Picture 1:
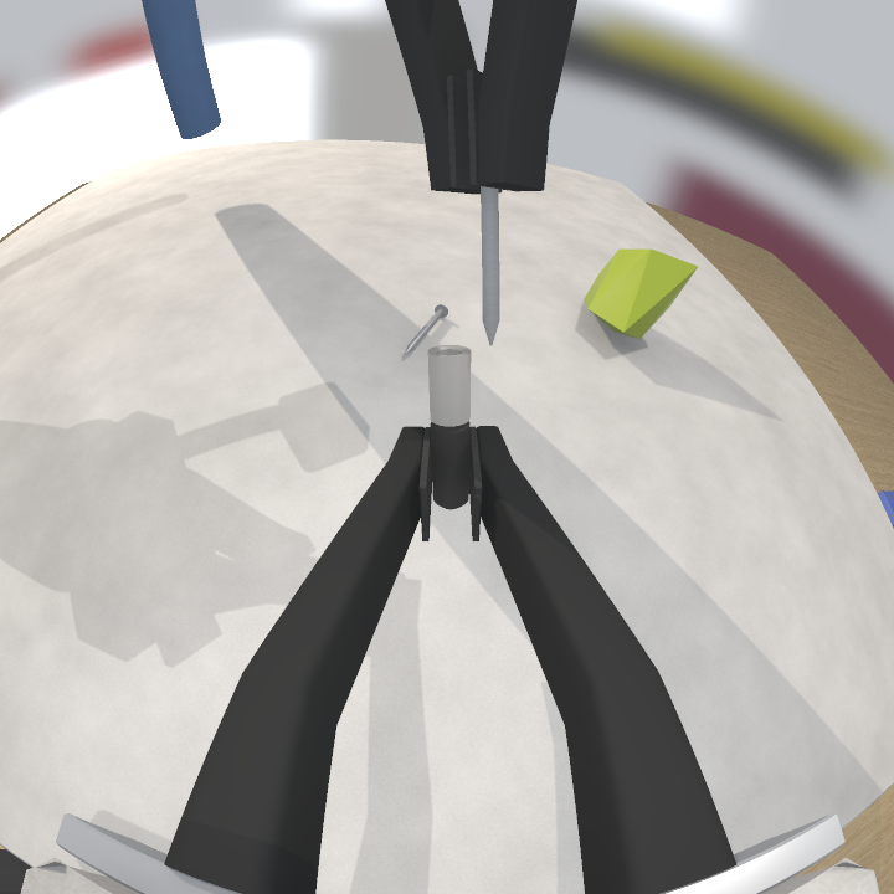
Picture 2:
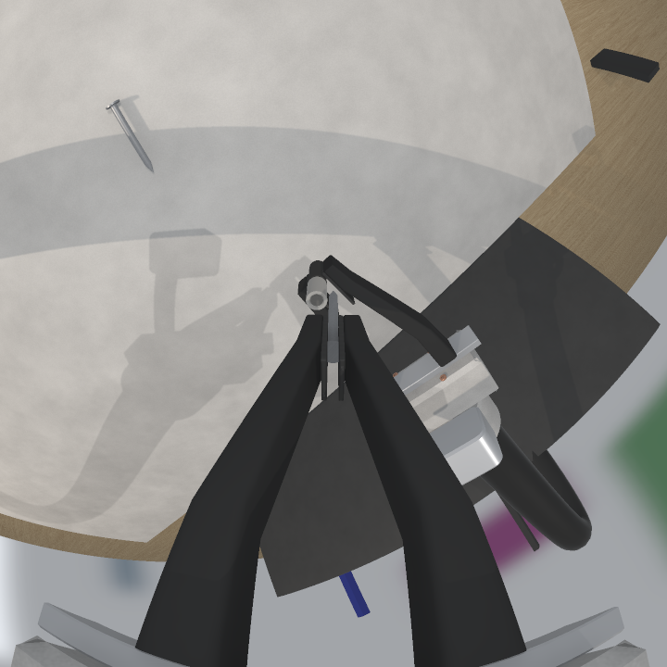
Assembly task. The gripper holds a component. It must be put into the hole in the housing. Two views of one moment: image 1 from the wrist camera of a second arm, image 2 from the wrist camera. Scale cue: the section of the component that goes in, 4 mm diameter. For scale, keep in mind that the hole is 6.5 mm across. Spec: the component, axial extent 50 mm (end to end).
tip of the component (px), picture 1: (491, 345)
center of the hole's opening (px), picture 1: (449, 350)
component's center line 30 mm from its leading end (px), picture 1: (490, 219)
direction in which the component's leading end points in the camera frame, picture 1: [0.03, 0.88, 0.47]
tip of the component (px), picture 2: (333, 291)
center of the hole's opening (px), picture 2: (316, 300)
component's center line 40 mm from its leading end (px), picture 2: (333, 337)
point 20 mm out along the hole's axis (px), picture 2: (315, 321)
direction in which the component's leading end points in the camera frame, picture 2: [0.00, -0.54, 0.84]
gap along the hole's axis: 1.7 mm
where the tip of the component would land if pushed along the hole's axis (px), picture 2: (333, 289)
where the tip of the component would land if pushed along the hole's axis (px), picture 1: (490, 352)
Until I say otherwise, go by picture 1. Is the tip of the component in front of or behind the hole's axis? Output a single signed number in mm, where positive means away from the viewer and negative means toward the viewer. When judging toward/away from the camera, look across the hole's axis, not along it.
-0.7
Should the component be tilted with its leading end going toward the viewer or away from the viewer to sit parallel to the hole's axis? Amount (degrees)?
away, 2°
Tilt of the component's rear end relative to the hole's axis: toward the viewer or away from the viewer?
away
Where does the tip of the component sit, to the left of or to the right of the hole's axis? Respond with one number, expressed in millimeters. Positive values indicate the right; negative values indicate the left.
+10.0
